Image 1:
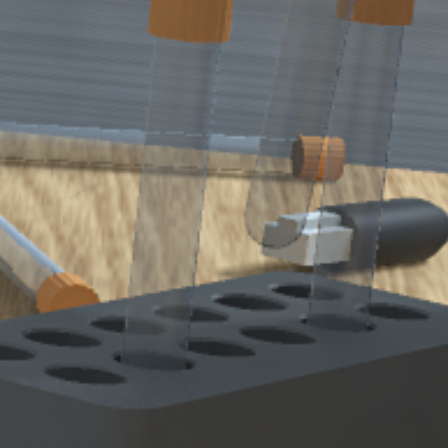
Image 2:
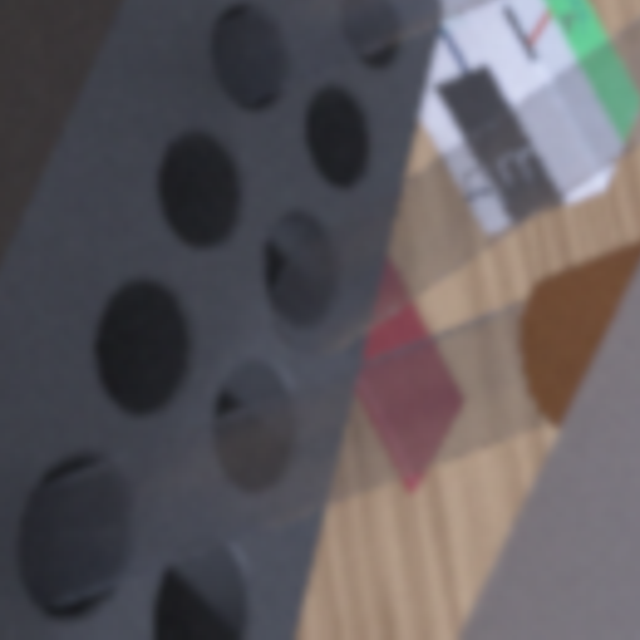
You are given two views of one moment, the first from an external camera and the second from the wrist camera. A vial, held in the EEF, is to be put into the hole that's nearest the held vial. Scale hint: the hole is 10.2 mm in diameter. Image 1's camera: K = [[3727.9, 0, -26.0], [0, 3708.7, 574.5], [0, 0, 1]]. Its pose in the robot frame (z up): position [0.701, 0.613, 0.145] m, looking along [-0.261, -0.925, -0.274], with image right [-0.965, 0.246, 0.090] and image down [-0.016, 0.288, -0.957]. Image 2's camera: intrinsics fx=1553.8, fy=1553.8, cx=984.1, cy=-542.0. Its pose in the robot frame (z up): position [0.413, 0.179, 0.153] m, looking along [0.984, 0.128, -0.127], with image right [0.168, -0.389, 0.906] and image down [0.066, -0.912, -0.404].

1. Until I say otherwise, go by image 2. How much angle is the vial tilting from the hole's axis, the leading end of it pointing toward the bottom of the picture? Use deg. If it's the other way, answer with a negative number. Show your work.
Leading end at (288, 322)
30 mm back along its center line: (567, 131)
If it were straight, that would be at (604, 198)
The difference has a component of 76.6 px toward the top of the picture
At about 13.17 px/mm, that's 76.6 / 13.17 = 5.8 mm
Its rear end leans asin(5.8 / 30) = 11° that way, so its leading end points toward the bottom of the picture
So: 11
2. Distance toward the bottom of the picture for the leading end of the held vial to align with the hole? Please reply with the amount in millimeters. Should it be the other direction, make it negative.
-2.5
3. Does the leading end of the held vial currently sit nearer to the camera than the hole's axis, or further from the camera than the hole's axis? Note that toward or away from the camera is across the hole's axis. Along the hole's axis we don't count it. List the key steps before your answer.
Image 2: leading end at (288, 322), hole at (147, 344)
Image 1: leading end at (269, 245), hole at (278, 334)
Let g be the gap along the axis, d the offset away from image 2's camera, and s the offset downward in image 2
s ≈ 2.5 mm
In image 2 it looks 10.1 mm out along the axis: 0.75 g + 0.67 d - 0.01 s = 10.1
In image 1 it looks -2.6 mm across the axis (right is positive): -0.99 d - 0.15 s = -2.6
Solving: g = 11.5 mm, d = 2.2 mm
So: further
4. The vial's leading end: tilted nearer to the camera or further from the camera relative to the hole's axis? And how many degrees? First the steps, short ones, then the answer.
If it were straight, the vial would be seen about 52° from end-on
It's seen about 49° from end-on
Its rear end leans 52 - 49 = 3° nearer to the camera, so its leading end points further from the camera
So: further, 3°
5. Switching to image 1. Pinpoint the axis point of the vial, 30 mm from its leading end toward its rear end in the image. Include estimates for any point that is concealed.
(315, 33)
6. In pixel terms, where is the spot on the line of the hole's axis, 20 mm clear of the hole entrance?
(295, 187)
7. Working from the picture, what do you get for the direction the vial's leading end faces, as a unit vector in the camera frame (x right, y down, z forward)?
[-0.16, 0.88, 0.45]
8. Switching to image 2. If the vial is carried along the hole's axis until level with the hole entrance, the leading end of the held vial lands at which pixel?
(172, 368)
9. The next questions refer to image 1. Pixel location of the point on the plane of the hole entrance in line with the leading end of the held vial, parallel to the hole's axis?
(259, 329)
